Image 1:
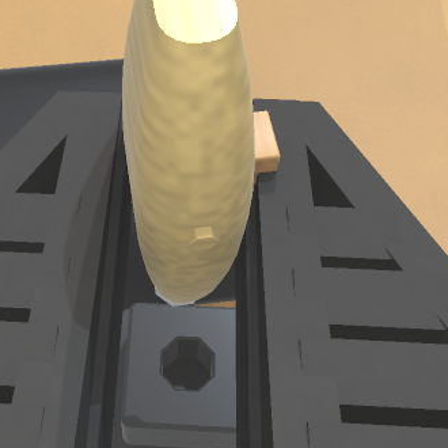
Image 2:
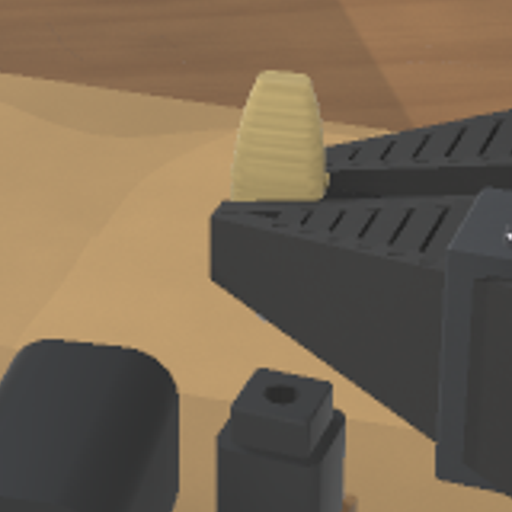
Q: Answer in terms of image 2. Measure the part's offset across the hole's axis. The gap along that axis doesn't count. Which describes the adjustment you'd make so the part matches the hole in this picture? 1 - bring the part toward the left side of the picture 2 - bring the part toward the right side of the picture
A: 2
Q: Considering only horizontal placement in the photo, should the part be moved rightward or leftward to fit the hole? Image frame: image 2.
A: It should be moved rightward.
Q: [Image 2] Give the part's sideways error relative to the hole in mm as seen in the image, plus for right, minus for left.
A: -1.9 mm
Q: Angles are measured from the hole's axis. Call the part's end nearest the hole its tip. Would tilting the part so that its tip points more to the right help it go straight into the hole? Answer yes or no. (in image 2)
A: yes
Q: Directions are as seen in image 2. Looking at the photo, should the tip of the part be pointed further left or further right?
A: It should be pointed further right.
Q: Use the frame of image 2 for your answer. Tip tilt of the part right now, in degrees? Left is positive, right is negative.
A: +2°
